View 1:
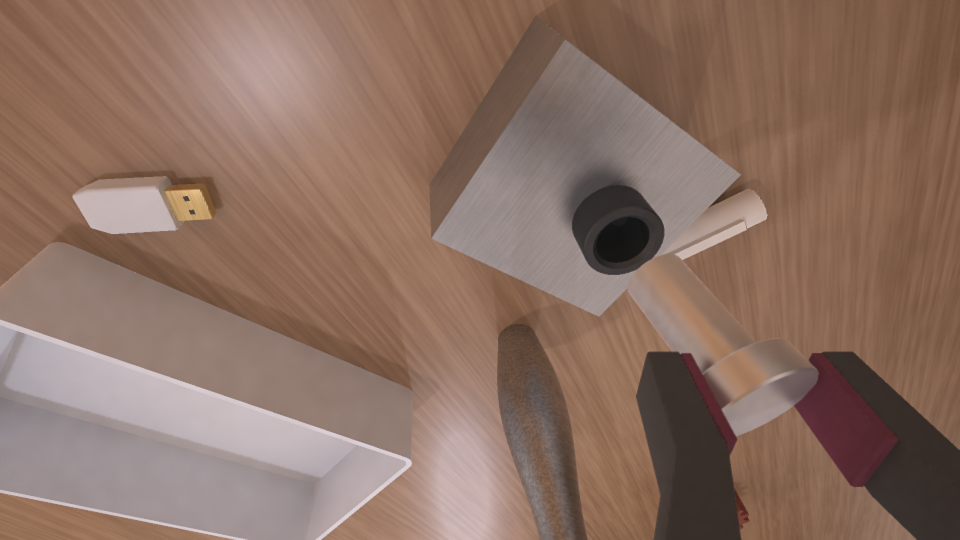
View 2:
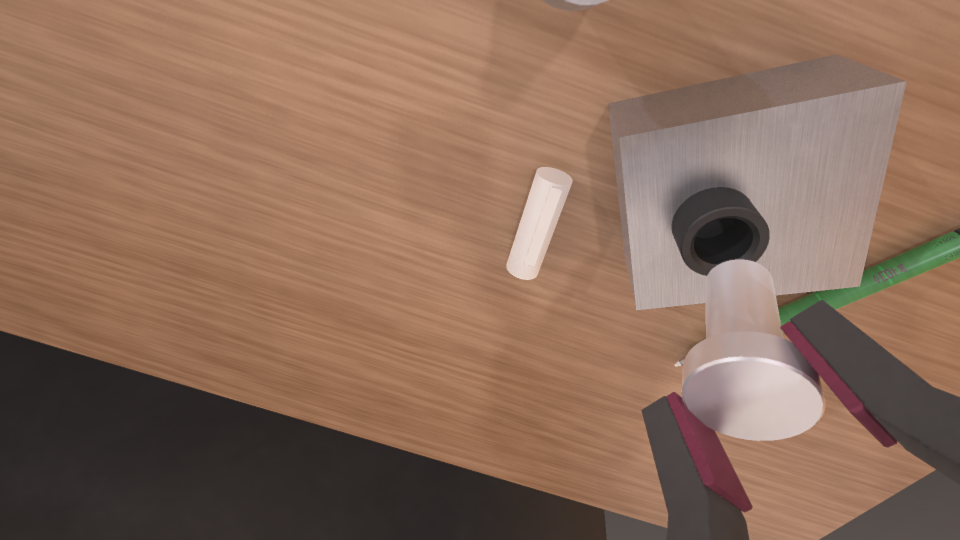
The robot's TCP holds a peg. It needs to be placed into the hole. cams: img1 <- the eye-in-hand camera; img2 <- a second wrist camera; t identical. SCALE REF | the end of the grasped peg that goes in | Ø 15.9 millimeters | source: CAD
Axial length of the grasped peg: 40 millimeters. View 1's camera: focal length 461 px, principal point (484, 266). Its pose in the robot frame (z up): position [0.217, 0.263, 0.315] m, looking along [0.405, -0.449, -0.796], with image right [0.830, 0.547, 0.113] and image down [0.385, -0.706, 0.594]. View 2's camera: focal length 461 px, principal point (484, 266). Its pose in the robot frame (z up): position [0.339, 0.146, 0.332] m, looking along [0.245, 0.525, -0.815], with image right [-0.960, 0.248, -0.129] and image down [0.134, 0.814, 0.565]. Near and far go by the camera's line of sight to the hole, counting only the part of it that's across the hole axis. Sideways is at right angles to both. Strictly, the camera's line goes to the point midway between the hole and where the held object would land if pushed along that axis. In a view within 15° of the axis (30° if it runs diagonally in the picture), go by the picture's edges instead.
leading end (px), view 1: (654, 276)
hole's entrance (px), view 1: (624, 243)
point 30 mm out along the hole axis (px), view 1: (668, 311)
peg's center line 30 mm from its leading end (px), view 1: (730, 369)
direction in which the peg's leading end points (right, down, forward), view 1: [-0.30, -0.66, 0.68]
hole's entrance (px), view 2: (724, 244)
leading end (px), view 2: (738, 283)
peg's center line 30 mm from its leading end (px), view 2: (746, 367)
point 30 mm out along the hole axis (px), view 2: (760, 309)
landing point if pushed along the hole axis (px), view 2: (719, 249)
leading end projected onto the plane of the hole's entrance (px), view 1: (631, 241)

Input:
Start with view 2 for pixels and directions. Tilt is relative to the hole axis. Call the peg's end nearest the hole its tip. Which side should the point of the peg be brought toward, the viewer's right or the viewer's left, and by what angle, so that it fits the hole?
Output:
The viewer's left, 12.4°

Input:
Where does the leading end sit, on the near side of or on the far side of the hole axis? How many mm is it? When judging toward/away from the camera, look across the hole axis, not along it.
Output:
far side, 1.0 mm

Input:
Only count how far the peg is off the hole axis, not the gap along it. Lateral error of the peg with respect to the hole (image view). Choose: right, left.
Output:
Left
